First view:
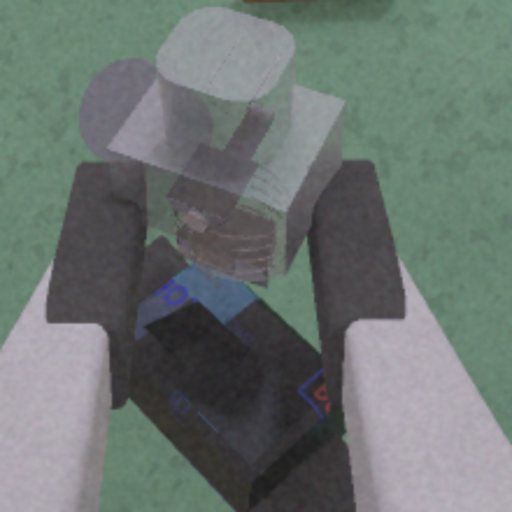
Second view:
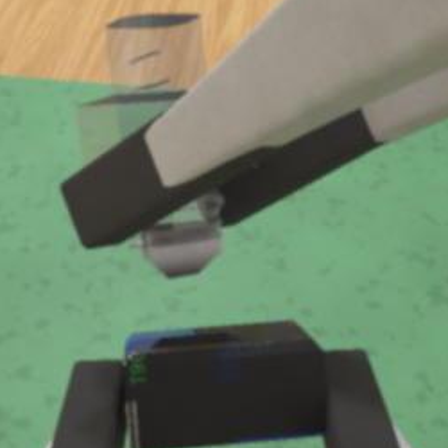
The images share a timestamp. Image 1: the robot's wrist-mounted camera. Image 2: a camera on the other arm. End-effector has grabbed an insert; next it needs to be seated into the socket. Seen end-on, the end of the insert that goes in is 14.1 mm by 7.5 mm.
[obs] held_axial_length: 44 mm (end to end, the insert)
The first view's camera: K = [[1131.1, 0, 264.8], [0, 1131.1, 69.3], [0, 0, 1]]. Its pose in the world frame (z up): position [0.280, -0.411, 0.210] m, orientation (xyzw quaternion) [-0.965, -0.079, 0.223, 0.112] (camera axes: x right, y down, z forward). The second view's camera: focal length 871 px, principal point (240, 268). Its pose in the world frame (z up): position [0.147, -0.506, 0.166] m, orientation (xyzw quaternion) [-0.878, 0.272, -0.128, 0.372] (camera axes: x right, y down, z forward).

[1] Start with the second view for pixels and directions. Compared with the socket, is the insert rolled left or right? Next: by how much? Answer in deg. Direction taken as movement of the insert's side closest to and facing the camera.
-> 22° right
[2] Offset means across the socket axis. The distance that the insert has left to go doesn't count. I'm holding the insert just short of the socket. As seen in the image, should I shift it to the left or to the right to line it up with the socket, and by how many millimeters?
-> To the right, 1.9 mm
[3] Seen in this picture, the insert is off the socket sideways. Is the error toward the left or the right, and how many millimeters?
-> Toward the left, 1.9 mm
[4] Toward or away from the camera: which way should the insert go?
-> Toward the camera
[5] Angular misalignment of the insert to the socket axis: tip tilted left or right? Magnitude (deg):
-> 2° right
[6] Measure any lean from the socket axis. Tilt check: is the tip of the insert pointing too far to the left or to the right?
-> right
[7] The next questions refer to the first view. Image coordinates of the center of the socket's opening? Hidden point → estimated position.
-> (201, 342)
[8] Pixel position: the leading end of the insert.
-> (233, 267)
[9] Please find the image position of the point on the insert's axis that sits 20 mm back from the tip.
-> (230, 181)
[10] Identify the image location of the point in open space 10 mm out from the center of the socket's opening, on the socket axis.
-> (199, 307)
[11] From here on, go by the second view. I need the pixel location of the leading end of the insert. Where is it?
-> (180, 275)
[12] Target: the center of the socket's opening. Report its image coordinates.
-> (195, 339)
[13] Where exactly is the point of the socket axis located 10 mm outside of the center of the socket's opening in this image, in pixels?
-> (191, 282)
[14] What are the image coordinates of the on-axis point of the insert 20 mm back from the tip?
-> (168, 163)
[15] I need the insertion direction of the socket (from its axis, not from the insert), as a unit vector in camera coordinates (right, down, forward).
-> [0.06, 0.99, 0.12]
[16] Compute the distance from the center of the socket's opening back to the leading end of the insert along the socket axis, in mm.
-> 10.1
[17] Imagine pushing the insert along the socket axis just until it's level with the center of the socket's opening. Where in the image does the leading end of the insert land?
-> (184, 331)
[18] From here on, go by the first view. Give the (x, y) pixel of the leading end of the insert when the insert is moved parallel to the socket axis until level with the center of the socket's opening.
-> (233, 303)
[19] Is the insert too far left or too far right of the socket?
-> right
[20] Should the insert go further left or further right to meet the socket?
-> left
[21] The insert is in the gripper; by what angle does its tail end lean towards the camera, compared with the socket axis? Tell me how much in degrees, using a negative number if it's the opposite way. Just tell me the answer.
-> -2
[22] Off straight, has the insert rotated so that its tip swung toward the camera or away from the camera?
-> Toward the camera
